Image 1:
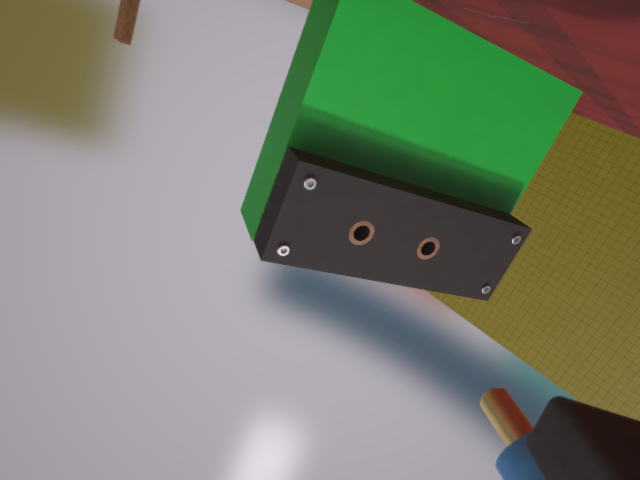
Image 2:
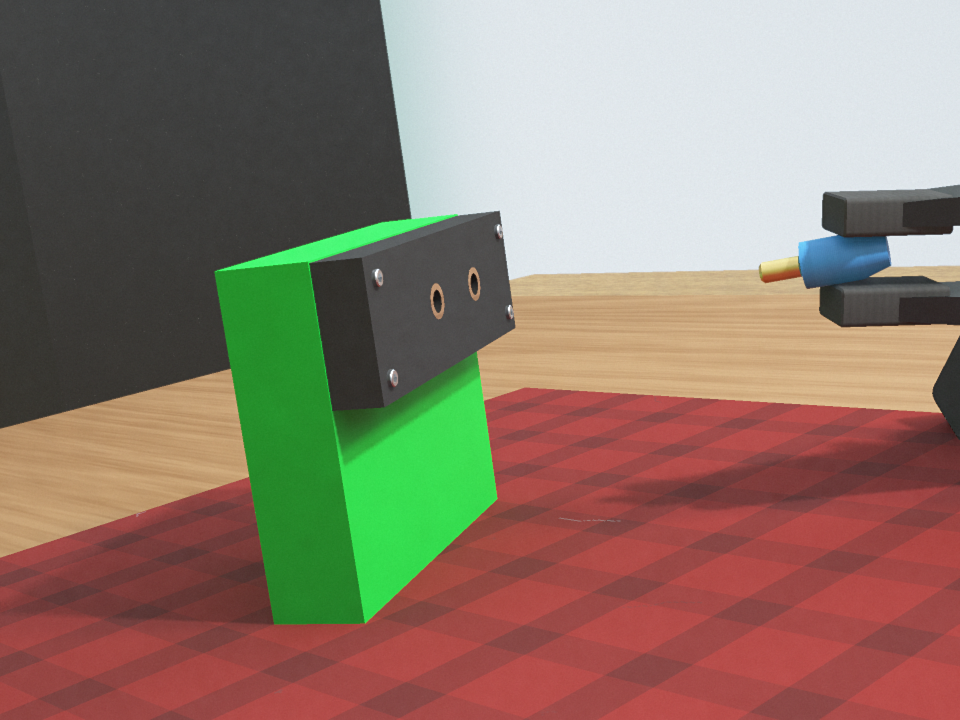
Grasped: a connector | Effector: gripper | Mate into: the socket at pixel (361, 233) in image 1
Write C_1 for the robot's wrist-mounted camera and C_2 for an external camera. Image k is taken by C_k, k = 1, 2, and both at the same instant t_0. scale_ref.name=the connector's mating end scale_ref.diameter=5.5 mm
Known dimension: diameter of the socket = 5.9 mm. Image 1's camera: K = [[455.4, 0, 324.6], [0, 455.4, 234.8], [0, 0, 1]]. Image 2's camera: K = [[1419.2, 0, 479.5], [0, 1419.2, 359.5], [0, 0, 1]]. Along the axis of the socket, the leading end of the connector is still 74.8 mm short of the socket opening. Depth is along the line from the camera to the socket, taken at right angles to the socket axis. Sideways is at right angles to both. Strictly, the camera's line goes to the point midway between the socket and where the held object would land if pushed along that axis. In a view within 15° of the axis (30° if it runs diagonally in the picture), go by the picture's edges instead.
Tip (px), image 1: [491, 394]
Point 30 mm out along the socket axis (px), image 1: [403, 285]
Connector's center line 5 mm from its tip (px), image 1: [507, 418]
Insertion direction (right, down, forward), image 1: [-0.31, -0.48, 0.82]
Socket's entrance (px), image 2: [474, 284]
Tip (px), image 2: [760, 273]
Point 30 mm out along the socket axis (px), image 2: [581, 273]
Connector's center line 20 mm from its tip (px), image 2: [839, 259]
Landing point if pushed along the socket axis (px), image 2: [486, 298]
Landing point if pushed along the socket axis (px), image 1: [346, 213]

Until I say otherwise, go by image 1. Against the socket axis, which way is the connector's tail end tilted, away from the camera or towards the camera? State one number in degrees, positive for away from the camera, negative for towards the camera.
2

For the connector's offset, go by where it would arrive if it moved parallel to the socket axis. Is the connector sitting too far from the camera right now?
No

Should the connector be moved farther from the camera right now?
Yes
